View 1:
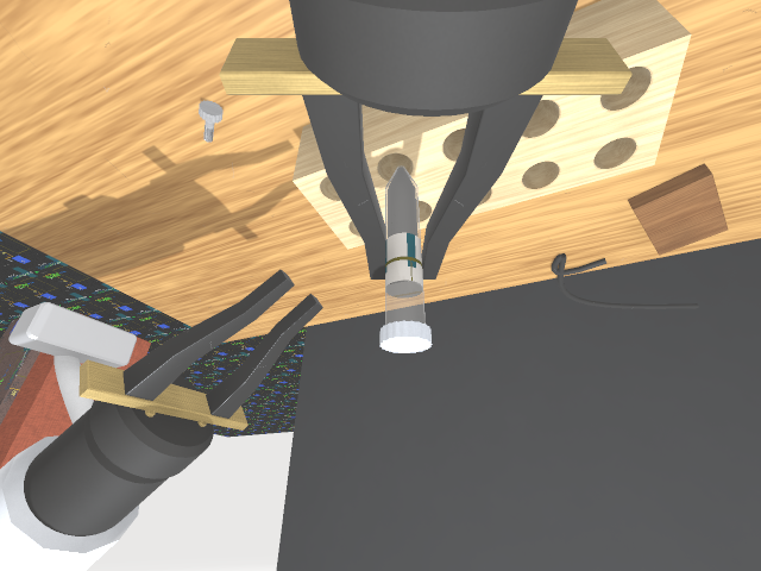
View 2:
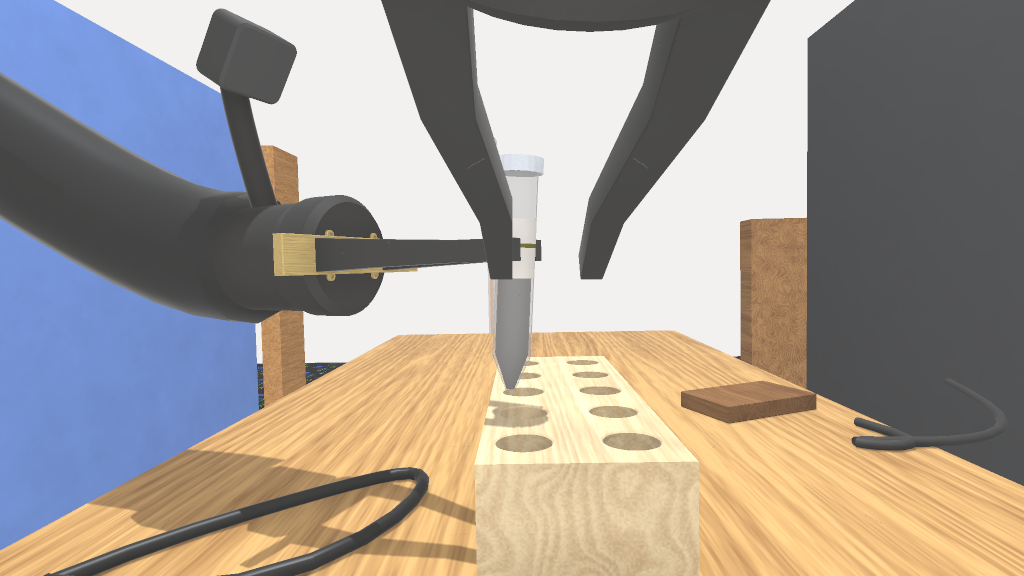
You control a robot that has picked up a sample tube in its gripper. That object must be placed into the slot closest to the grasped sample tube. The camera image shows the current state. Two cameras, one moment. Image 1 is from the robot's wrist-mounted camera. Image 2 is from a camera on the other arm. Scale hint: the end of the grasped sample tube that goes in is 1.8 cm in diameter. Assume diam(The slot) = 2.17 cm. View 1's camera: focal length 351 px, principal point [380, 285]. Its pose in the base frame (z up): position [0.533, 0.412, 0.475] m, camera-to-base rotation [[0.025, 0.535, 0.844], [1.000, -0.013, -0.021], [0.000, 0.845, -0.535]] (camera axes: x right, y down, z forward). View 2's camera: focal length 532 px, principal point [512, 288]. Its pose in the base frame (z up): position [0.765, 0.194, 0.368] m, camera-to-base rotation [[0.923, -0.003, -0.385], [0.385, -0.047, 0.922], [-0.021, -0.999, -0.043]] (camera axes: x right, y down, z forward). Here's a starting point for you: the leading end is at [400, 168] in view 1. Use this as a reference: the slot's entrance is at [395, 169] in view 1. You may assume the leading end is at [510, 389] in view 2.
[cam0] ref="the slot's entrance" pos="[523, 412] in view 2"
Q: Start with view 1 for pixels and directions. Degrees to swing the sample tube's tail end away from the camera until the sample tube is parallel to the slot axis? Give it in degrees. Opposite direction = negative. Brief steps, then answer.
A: If it were straight, the sample tube would be seen about 39° from end-on
It's seen about 43° from end-on
Its tail end leans 43 - 39 = 4° farther from the camera, so its leading end points closer to the camera
Answer: -4

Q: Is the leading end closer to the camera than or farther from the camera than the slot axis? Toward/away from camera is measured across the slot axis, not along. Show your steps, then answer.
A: View 1: leading end at [400, 168], slot at [395, 169]
View 2: leading end at [510, 389], slot at [523, 412]
Let g be the gap along the axis, d the offset away from view 1's camera, and s the offset to the right in view 1
s ≈ 3.3 mm
In view 1 it looks -0.1 mm out along the axis: 0.63 g + 0.77 d - 0.01 s = -0.1
In view 2 it looks 10.2 mm out along the axis: 0.96 g - 0.09 d + 0.25 s = 10.2
Solving: g = 9.1 mm, d = -7.5 mm
Answer: closer

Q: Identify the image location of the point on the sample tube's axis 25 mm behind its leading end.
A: [401, 201]

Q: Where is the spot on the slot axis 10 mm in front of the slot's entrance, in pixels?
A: [395, 180]

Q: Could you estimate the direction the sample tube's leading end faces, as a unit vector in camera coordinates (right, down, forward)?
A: [0.01, -0.88, 0.48]

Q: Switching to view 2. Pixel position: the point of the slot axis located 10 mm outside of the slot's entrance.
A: [523, 390]

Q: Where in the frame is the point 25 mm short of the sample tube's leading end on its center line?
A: [512, 336]

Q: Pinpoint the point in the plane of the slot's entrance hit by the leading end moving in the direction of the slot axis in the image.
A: [510, 409]

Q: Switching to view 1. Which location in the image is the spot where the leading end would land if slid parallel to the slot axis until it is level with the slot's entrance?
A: [400, 158]
